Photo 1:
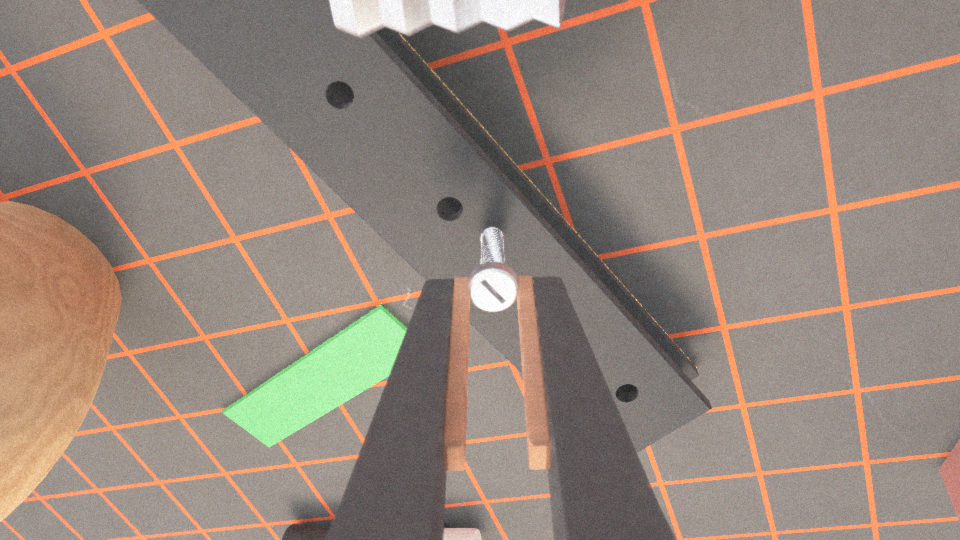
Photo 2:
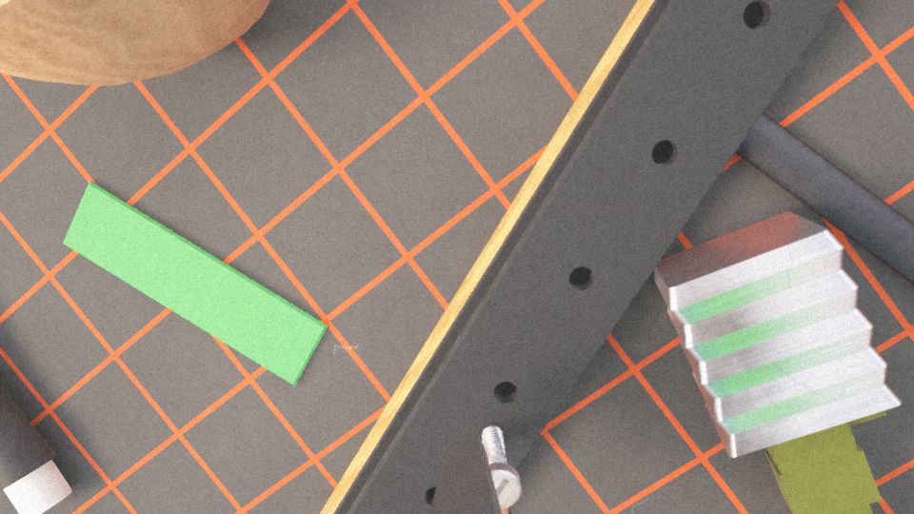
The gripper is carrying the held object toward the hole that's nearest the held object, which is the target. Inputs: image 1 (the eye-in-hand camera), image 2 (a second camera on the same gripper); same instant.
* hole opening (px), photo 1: (449, 209)
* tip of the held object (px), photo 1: (492, 236)
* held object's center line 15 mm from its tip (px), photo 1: (493, 280)
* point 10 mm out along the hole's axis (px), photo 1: (447, 235)
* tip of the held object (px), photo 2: (492, 434)
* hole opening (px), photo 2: (505, 392)
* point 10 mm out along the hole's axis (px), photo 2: (510, 419)
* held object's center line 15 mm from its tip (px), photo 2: (497, 479)
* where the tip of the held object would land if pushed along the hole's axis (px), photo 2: (492, 433)
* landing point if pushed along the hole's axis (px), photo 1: (492, 235)
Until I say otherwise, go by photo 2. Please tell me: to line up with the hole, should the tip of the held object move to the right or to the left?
right
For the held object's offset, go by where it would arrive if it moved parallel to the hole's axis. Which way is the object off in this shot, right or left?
It's off to the left.
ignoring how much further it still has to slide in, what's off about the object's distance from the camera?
it's too far
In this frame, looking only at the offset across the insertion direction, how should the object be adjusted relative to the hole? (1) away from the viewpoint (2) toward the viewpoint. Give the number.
2
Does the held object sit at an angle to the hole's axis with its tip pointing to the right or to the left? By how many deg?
0°
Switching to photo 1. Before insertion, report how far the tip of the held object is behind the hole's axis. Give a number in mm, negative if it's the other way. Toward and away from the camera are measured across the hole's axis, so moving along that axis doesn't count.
4.8
